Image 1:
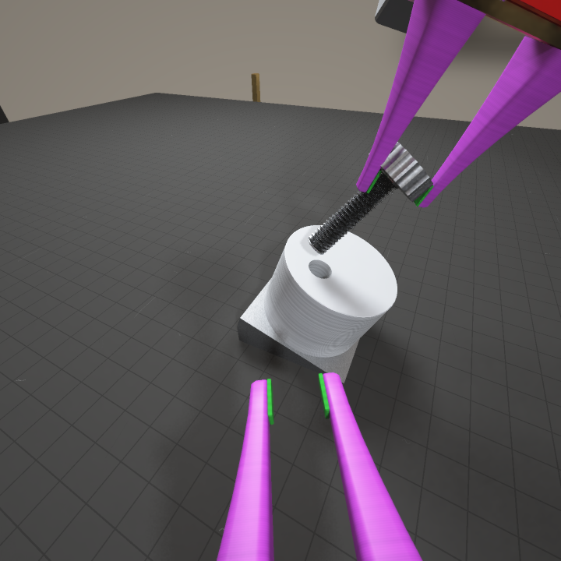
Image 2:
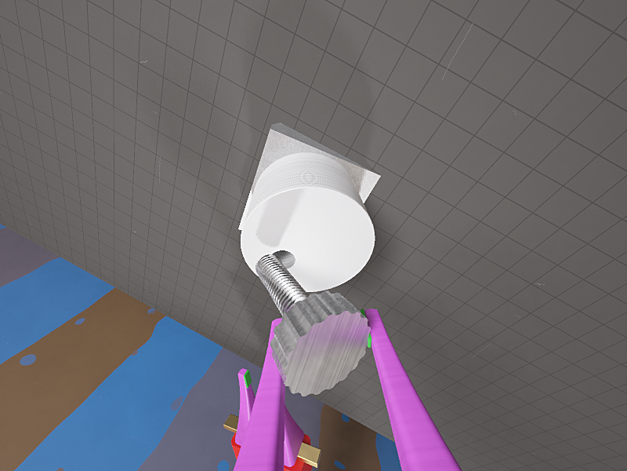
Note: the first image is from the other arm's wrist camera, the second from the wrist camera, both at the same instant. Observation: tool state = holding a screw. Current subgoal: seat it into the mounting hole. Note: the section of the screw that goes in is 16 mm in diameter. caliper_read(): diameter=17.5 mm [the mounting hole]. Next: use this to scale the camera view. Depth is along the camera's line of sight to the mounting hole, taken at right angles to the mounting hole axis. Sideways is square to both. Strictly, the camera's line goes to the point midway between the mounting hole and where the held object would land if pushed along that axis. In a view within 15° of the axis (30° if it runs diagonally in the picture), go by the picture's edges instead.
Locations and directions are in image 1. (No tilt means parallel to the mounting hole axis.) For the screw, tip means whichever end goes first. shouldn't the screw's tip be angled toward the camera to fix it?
no
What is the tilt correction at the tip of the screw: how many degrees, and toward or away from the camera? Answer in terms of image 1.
21° away from the camera
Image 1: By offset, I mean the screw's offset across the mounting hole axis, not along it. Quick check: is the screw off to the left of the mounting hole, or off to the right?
It's off to the left.
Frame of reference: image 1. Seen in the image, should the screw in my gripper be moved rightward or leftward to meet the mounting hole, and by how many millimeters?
Rightward, 10.5 mm
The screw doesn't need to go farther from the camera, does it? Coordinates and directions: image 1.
No, it doesn't.
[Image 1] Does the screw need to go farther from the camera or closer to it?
Closer to the camera, by 3.7 mm.
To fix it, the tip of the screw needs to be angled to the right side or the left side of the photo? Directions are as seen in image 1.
It needs to be angled to the right side.
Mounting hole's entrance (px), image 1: (320, 269)
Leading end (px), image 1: (315, 246)
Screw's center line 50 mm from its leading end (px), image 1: (374, 192)
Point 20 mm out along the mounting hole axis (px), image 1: (332, 248)
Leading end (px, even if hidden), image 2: (267, 265)
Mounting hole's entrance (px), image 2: (282, 260)
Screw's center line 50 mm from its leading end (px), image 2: (302, 314)
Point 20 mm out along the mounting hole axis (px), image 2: (281, 282)
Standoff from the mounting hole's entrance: 12.2 mm
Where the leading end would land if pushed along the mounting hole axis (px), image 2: (269, 252)
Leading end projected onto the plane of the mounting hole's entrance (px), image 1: (308, 258)
